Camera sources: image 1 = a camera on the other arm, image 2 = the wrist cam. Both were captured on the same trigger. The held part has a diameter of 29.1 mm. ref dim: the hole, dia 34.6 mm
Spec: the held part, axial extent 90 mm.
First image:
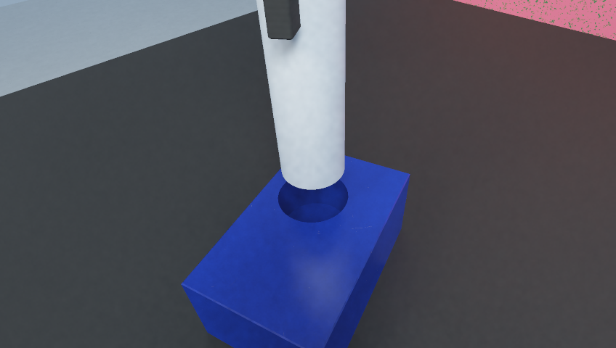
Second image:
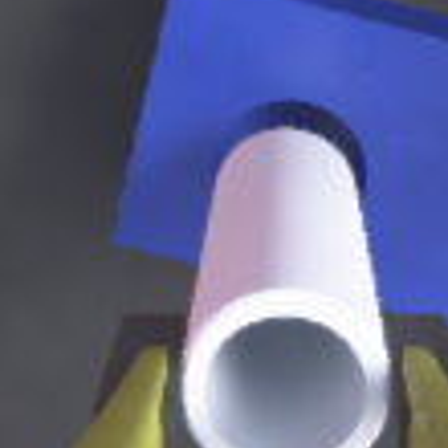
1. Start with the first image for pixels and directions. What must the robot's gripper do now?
It's lined up and straight, so guide it straight in.
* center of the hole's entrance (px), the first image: (312, 195)
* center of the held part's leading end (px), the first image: (312, 167)
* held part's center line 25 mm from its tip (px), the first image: (309, 122)
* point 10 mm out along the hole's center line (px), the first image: (311, 180)
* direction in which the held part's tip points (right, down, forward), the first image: [0.06, 0.73, 0.68]
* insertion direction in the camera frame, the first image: [0.06, 0.74, 0.67]
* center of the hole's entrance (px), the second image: (288, 176)
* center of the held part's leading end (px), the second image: (285, 197)
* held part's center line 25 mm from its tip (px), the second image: (285, 236)
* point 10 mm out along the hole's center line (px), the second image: (289, 189)
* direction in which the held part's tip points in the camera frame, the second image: [0.00, -0.27, 0.96]
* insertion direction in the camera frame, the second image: [0.00, -0.27, 0.96]
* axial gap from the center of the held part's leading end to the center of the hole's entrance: 18.0 mm
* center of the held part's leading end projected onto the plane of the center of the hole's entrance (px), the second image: (285, 172)
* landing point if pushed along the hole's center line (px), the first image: (315, 194)
